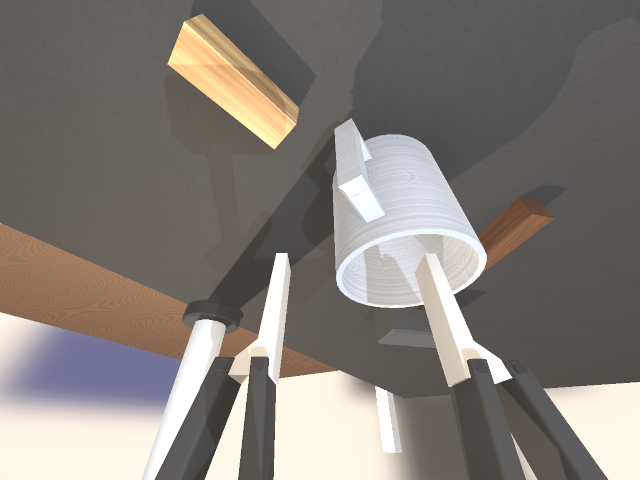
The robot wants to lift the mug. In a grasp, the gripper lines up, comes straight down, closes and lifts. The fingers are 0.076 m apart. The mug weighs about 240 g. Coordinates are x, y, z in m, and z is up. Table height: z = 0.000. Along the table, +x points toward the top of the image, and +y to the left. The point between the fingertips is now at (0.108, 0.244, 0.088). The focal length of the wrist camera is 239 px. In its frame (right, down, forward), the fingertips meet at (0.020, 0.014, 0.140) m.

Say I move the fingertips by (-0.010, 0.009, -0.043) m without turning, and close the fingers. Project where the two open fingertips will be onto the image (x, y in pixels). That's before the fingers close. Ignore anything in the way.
(284, 222) and (388, 222)

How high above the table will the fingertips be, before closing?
0.045 m

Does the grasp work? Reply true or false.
true

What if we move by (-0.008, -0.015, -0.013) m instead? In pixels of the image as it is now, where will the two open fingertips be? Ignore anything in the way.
(315, 254) and (433, 254)

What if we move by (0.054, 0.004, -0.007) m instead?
(268, 178) and (444, 178)

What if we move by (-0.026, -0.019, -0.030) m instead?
(321, 250) and (423, 250)

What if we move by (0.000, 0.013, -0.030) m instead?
(274, 226) and (388, 226)

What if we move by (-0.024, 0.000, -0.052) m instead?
(298, 227) and (393, 227)

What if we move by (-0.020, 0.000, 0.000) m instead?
(292, 280) and (409, 281)

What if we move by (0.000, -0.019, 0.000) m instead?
(321, 263) and (451, 264)

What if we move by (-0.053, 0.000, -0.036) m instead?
(299, 264) and (388, 265)
